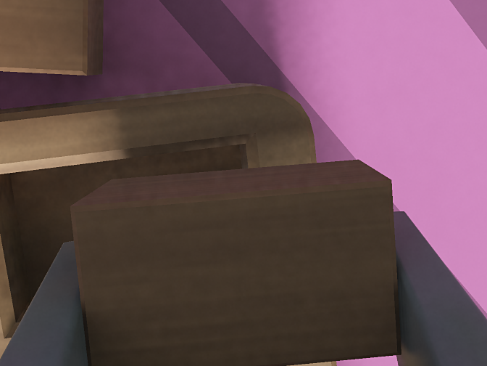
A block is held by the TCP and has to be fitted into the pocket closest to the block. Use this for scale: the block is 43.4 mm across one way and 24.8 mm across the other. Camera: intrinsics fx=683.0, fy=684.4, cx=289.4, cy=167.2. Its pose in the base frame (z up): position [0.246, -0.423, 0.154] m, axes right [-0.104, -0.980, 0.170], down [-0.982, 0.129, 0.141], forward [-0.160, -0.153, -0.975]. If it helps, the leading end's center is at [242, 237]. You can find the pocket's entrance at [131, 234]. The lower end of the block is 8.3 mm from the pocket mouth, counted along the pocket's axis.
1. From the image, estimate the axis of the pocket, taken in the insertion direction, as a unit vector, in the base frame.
[0.00, 0.00, -1.00]
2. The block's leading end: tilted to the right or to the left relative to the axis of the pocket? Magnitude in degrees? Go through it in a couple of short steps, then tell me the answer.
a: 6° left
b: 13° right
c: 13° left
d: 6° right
Leading end at [242, 237]
20 mm back along its center line: [240, 266]
If it were straight, that would be at [255, 270]
The difference has a component of 14.7 px to the left
At about 6.65 px/mm, that's 14.7 / 6.65 = 2.2 mm
Its back end leans asin(2.2 / 20) = 6° that way, so its leading end points to the right
Answer: d
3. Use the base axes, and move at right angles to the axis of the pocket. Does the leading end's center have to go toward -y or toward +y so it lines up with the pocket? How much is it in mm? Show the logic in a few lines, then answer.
Move to the right ≈ -19.8 mm, along [-0.11, -0.99, 0.00]
Move toward the bottom of the picture ≈ 0.6 mm, along [-0.99, 0.11, 0.00]
y: -19.8 × -0.99 + 0.6 × 0.11 = 19.7 mm
Answer: +y, 19.7 mm
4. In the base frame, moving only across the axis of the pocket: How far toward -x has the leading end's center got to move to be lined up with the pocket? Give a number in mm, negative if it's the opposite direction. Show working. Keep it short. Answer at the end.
Move to the right ≈ -19.8 mm, along [-0.11, -0.99, 0.00]
Move toward the bottom of the picture ≈ 0.6 mm, along [-0.99, 0.11, 0.00]
x: -19.8 × -0.11 + 0.6 × -0.99 = 1.6 mm
Answer: -1.6
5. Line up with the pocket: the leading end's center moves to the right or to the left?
Left
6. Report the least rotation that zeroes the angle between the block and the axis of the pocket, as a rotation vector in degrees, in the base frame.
[6, -2, 0]
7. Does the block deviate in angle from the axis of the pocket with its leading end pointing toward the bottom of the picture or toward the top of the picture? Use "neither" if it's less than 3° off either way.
neither
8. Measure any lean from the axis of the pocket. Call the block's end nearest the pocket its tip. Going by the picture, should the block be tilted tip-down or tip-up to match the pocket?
tip-up
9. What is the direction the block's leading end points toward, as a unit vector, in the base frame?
[-0.04, -0.11, -0.99]
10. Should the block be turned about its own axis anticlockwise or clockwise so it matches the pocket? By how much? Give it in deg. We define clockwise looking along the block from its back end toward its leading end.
Anticlockwise, 2°
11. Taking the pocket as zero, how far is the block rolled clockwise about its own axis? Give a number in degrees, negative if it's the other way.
2
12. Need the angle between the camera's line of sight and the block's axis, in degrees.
12°
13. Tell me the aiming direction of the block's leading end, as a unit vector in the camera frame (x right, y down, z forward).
[-0.06, -0.11, 0.99]
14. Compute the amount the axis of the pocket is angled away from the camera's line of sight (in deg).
14°
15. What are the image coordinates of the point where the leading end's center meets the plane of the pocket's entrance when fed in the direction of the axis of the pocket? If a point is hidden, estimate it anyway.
[237, 227]
